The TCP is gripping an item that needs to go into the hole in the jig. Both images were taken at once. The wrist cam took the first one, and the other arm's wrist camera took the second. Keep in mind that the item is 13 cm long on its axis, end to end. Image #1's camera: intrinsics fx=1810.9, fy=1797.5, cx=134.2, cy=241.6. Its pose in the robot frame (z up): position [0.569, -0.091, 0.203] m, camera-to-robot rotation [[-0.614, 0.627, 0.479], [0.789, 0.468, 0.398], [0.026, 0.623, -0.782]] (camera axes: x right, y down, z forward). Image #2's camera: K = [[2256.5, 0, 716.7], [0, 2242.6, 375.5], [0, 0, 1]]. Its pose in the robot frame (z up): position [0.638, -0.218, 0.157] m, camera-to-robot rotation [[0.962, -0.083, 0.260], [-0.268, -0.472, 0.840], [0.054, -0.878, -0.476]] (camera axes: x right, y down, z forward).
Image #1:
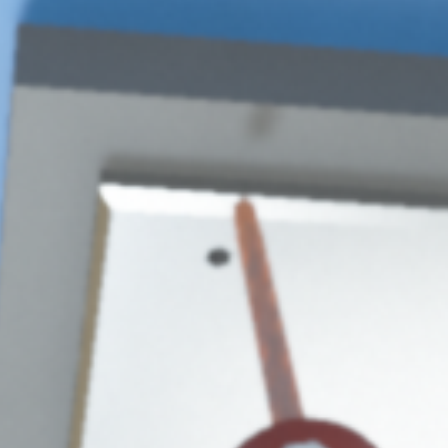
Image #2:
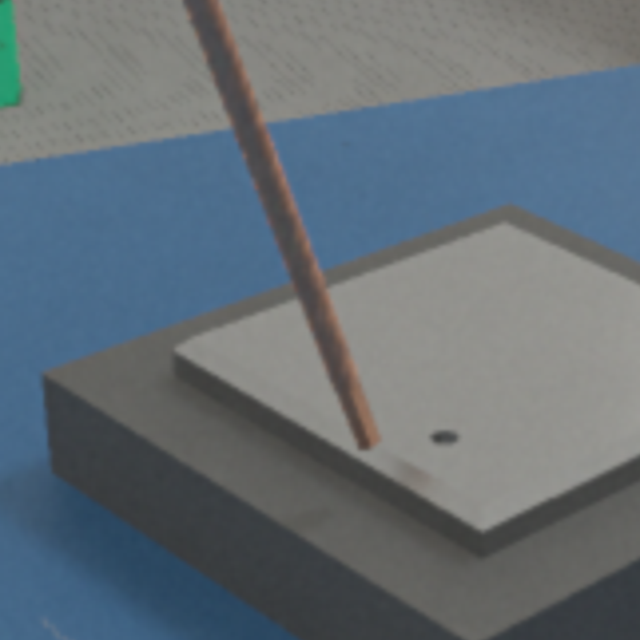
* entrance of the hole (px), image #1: (218, 257)
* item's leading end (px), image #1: (243, 209)
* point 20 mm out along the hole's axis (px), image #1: (228, 360)
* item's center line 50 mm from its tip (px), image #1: (274, 354)
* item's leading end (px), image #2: (368, 441)
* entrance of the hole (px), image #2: (445, 437)
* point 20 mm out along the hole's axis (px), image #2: (444, 287)
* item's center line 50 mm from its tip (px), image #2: (242, 109)
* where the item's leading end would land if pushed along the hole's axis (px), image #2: (368, 462)
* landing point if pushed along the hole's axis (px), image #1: (242, 195)
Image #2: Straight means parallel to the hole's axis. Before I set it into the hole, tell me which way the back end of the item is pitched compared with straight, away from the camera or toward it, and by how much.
Toward the camera by 16°
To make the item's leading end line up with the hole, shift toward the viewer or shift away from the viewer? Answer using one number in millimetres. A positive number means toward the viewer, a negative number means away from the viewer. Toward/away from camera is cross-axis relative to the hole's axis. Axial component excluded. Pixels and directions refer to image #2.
-5
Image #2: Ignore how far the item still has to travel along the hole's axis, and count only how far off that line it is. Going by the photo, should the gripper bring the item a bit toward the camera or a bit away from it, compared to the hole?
A bit away from the camera, 5 mm.
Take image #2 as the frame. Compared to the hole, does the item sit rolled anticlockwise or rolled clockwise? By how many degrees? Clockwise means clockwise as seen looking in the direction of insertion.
Can't tell exactly from this view: somewhere between 14 degrees clockwise and 22 degrees anticlockwise. I'd look again from closer, or from another side.
